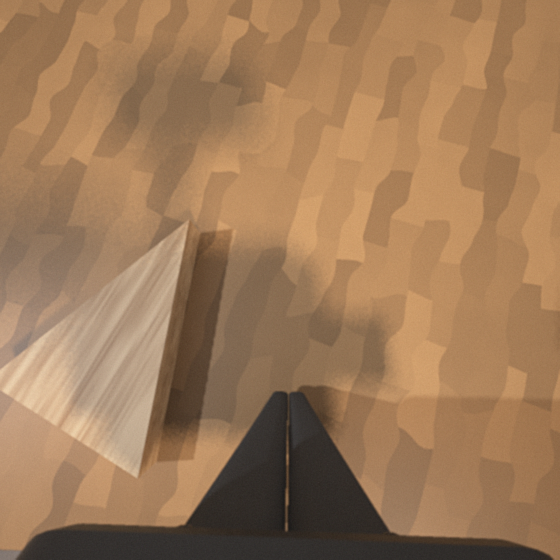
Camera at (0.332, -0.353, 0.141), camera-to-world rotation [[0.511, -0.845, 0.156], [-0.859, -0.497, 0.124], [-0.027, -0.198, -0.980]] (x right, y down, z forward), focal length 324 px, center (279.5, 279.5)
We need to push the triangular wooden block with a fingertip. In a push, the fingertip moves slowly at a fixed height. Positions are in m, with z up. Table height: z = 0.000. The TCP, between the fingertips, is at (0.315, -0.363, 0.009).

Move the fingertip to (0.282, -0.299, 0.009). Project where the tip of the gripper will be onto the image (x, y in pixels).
(107, 384)

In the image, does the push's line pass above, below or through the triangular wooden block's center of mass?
Below it

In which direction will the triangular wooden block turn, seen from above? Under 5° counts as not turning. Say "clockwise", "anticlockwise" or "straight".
clockwise

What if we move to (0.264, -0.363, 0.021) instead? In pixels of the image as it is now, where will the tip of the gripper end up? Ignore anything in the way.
(209, 543)

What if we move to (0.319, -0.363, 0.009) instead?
(294, 387)

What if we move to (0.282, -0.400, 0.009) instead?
(330, 534)
